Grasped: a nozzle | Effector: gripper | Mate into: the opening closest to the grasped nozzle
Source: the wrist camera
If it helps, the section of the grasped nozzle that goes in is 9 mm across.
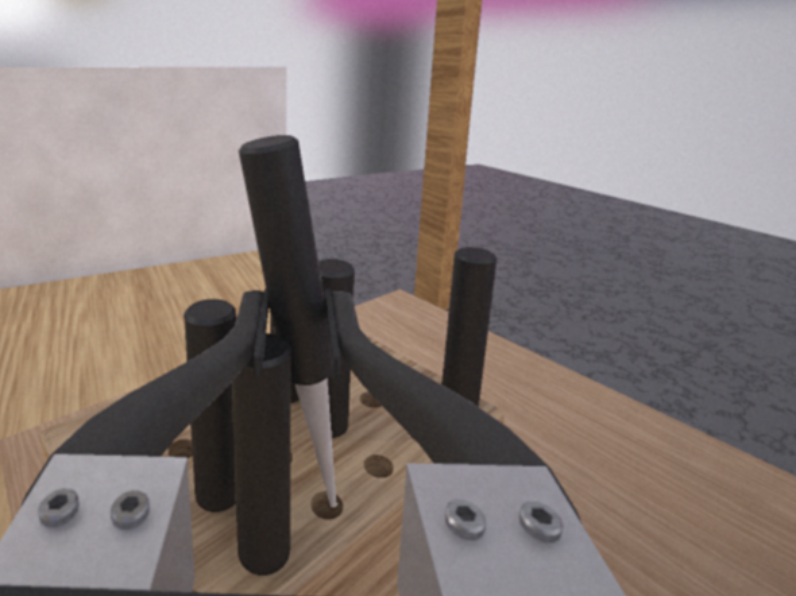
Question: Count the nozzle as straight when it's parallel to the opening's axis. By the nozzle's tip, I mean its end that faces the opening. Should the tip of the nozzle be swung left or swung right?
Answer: It should be swung left.
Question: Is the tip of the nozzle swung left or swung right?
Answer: It's swung right.
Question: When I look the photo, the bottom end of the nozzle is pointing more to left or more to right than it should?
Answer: right
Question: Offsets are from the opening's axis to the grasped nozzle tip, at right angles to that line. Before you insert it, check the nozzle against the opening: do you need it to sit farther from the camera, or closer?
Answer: Farther
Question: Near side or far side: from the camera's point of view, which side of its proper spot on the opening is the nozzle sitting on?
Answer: Near side
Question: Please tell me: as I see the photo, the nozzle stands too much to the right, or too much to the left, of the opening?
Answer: Too much to the right
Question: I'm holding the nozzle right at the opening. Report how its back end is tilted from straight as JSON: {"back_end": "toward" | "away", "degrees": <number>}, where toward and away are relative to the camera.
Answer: {"back_end": "toward", "degrees": 3}
